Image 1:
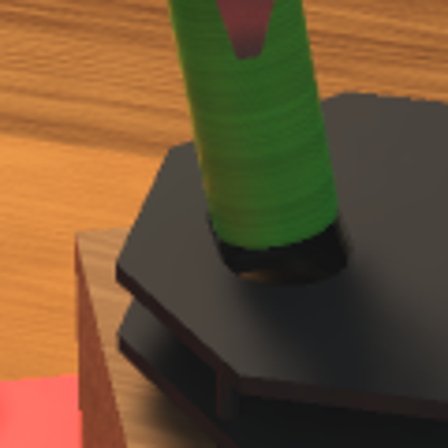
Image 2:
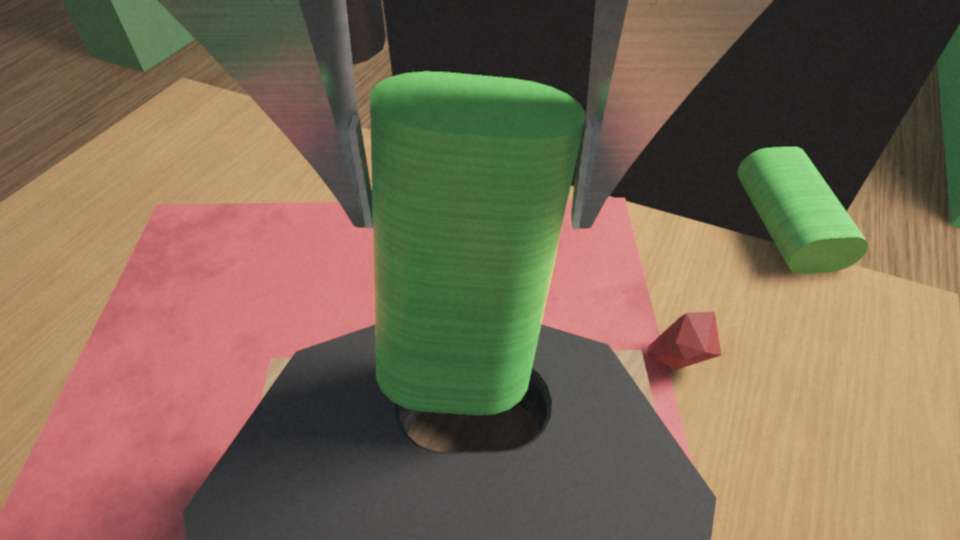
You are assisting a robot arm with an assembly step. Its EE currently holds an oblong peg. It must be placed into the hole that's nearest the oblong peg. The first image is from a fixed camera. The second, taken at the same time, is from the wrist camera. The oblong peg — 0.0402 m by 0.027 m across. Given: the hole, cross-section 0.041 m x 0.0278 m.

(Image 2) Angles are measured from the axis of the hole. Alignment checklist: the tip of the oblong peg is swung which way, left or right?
left

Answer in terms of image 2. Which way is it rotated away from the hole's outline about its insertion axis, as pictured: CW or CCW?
CW

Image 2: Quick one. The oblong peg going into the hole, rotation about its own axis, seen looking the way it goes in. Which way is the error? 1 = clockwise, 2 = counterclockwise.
1

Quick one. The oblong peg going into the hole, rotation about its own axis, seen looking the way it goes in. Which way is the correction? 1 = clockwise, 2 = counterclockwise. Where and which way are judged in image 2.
2

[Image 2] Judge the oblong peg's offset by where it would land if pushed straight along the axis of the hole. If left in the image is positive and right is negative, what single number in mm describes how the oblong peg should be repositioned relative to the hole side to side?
-5.0 mm

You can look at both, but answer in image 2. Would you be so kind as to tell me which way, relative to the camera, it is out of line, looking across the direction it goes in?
Away from the camera

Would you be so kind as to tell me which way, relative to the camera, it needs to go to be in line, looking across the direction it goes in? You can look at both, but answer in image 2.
Toward the camera

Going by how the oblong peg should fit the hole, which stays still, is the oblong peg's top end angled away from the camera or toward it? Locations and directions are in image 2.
The top end is angled 9 degrees away from the camera.
